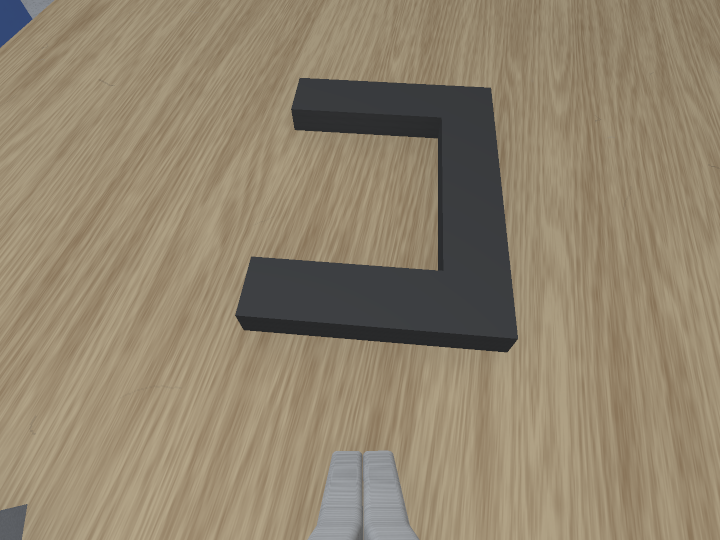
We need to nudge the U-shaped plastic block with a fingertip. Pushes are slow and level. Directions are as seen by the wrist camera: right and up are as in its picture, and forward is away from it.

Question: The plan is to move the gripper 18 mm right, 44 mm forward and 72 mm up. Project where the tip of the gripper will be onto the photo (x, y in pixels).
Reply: (404, 249)

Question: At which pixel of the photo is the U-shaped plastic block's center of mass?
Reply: (410, 192)

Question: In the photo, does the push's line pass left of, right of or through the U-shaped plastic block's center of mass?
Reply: Through it

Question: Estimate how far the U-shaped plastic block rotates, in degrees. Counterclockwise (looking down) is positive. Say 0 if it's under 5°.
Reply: 0

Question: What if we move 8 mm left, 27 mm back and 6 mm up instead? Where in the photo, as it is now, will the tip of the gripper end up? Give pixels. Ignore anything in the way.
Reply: (330, 492)

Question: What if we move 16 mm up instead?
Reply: (362, 417)

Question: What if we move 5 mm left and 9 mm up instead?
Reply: (347, 438)
